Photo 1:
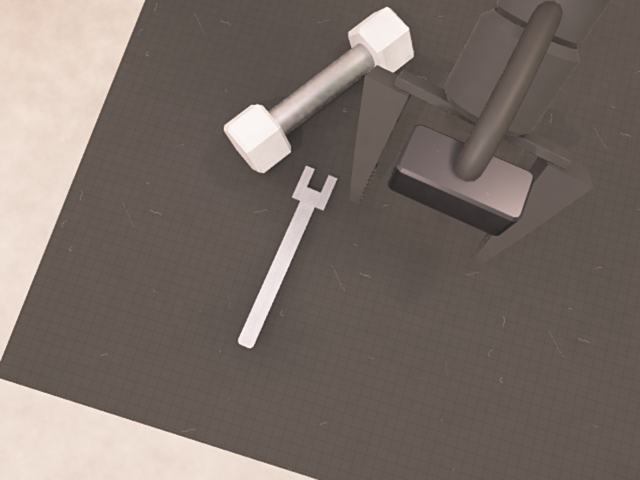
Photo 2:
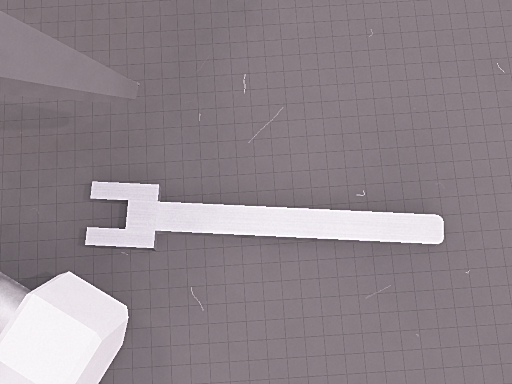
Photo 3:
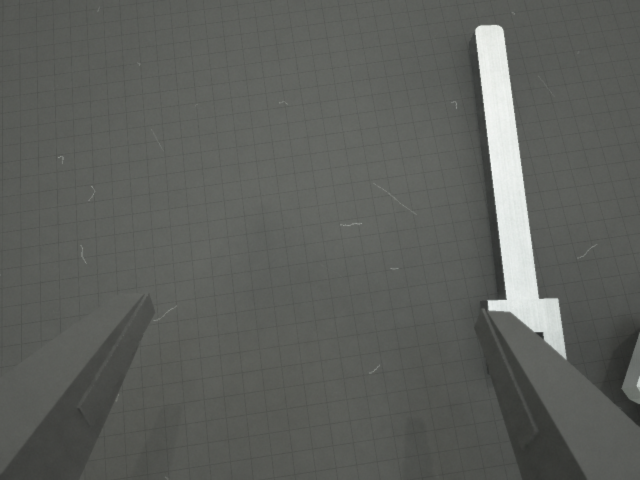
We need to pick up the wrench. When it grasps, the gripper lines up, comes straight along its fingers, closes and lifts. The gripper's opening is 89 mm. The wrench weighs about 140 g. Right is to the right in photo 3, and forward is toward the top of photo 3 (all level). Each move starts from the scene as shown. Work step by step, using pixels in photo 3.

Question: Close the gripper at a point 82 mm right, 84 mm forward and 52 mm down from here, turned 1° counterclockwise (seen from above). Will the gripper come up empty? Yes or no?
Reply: Open fingertips: [399, 114] and [598, 120]
Their height above the table: 7 mm
Way in: clear.
The fingers overlap it by 5 mm from their tips.
Width at the pads: 13 mm
Once gripped, the pads press on it about 5° from head-on.
Weight: about 140 g
Center of mass: [506, 204]
The pads can hold that.
Answer: No

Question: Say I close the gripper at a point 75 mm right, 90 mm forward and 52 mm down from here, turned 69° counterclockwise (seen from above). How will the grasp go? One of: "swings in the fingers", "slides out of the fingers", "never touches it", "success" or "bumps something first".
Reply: Open fingertips: [447, 191] and [514, 25]
Their height above the table: 7 mm
Way in: clear.
The fingers overlap it by 5 mm from their tips.
They meet a corner or a slope.
That's too steep for friction to hold.
Answer: slides out of the fingers

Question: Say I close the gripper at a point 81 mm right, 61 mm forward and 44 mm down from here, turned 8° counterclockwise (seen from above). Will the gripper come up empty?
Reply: Open fingertips: [405, 169] and [617, 151]
Their height above the table: 15 mm
Way in: clear.
Between the pads: nothing. They close 6 mm to the side of it.
Answer: Yes.
